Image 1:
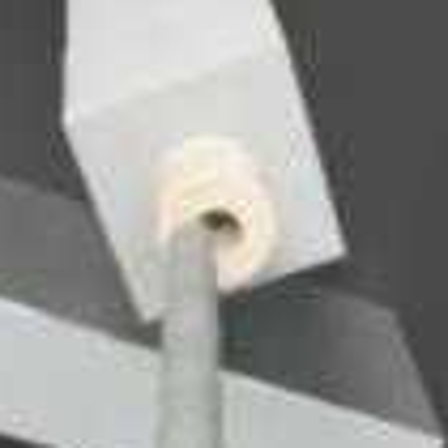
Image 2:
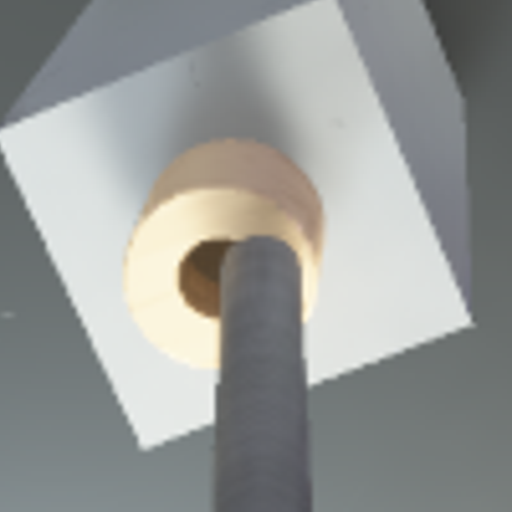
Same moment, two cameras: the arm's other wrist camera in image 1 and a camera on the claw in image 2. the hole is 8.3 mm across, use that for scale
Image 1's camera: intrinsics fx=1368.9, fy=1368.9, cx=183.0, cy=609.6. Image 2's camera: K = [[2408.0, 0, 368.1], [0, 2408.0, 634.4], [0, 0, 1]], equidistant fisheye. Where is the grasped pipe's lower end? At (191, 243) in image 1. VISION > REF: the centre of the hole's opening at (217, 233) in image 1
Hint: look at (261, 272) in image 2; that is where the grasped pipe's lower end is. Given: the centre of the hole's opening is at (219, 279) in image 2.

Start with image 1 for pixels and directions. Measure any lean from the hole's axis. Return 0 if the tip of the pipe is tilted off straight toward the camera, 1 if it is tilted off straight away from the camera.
1
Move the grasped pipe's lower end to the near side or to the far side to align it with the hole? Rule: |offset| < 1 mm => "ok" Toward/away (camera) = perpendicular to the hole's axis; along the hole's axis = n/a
ok
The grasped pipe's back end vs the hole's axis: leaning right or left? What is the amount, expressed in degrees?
Left, 3 degrees
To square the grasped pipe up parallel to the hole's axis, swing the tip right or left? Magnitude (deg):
Left, 3 degrees
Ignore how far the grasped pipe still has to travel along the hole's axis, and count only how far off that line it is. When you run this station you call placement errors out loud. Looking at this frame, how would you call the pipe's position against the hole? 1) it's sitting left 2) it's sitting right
1
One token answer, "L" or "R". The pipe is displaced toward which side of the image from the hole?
L
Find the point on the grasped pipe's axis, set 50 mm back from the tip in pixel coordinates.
(190, 369)
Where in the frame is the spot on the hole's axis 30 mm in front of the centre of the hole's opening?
(233, 317)
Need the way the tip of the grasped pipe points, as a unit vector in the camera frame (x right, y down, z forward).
[0.01, -0.55, 0.84]
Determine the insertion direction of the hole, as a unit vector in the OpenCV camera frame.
[-0.06, -0.61, 0.79]
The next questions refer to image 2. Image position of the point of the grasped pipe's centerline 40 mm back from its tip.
(261, 457)
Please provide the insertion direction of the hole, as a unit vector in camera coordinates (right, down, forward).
[0.03, -0.43, 0.90]
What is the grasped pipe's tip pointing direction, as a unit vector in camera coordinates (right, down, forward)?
[-0.04, -0.50, 0.86]
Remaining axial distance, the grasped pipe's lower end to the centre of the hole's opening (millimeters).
1.7 mm
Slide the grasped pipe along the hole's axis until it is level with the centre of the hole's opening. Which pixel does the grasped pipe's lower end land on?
(262, 267)
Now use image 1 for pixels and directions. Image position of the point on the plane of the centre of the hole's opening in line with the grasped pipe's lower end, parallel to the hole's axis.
(190, 239)
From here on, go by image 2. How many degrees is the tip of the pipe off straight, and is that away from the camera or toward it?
3°, toward the camera
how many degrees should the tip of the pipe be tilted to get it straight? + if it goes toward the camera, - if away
-3°
